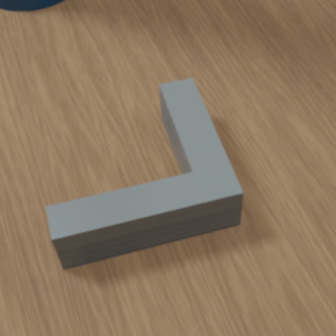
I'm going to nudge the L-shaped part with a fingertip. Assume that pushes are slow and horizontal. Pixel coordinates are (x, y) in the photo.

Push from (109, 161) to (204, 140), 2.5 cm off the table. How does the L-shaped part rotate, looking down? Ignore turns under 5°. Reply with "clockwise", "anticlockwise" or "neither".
clockwise
